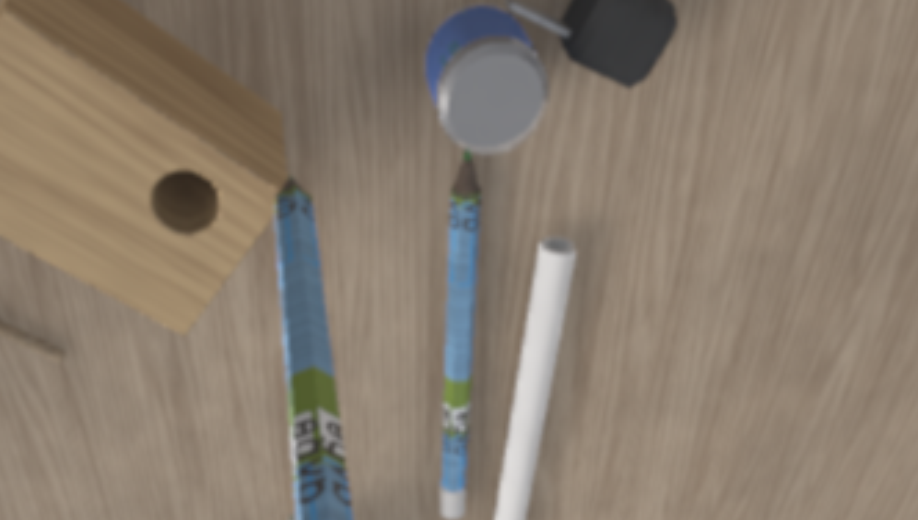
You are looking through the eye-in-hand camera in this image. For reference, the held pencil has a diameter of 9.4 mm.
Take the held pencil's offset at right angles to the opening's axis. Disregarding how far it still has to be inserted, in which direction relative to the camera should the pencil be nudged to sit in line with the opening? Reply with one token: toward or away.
away
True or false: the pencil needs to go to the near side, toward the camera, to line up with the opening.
False
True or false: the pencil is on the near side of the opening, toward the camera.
True
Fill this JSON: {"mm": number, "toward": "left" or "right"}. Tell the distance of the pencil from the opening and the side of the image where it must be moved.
{"mm": 25.1, "toward": "left"}
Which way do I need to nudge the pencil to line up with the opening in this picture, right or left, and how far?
Left, 25.1 mm
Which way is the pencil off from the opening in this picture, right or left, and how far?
Right, 25.1 mm
